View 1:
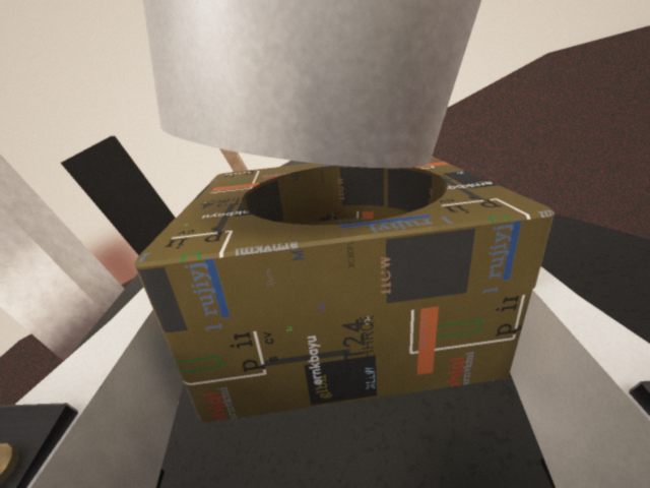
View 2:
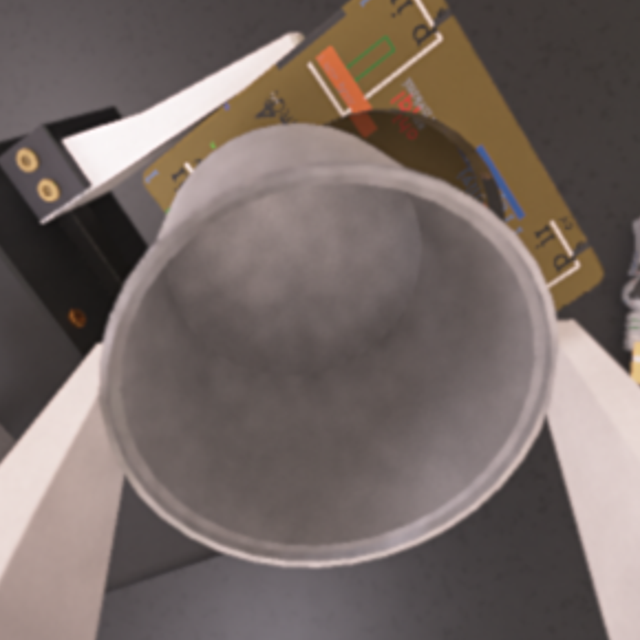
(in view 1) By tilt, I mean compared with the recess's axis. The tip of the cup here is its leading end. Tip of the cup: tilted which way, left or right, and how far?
13° to the left

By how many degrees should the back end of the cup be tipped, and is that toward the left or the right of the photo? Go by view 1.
13°, toward the left.

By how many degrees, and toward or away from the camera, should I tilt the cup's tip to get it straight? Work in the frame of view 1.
2 degrees, away from the camera.

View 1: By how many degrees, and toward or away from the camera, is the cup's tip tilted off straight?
2 degrees, toward the camera.

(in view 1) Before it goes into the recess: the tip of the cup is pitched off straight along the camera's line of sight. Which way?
Toward the lens

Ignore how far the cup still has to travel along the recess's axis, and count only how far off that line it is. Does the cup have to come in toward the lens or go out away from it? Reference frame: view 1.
out

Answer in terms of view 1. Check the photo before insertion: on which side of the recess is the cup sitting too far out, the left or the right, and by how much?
The left, 8.4 mm
